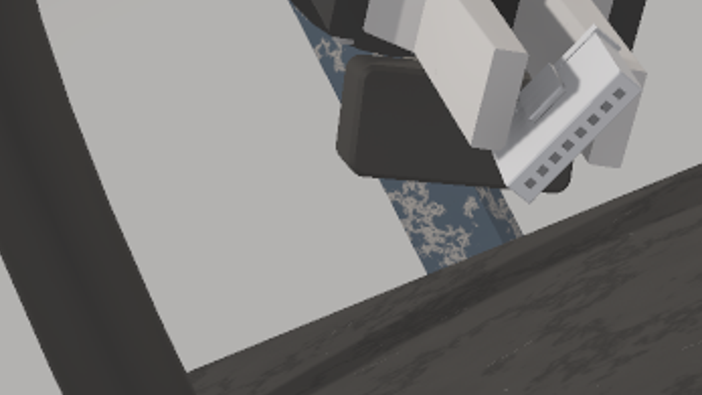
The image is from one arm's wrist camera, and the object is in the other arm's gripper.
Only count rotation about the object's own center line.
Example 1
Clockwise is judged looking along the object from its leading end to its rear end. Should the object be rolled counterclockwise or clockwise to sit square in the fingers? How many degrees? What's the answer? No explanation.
counterclockwise, 29 degrees
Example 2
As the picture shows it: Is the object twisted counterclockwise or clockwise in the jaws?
clockwise
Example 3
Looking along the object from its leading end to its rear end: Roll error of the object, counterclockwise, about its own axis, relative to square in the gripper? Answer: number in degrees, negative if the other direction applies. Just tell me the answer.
-29
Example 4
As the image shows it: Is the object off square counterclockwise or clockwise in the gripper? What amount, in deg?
clockwise, 29 degrees
